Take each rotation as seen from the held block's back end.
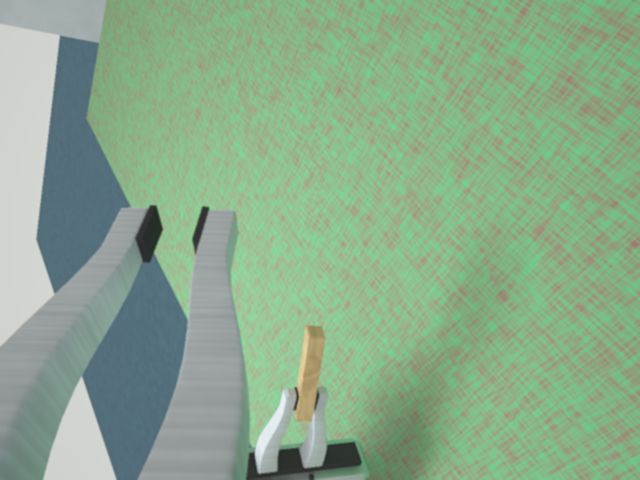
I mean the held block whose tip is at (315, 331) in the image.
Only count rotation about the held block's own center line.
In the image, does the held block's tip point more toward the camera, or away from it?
toward
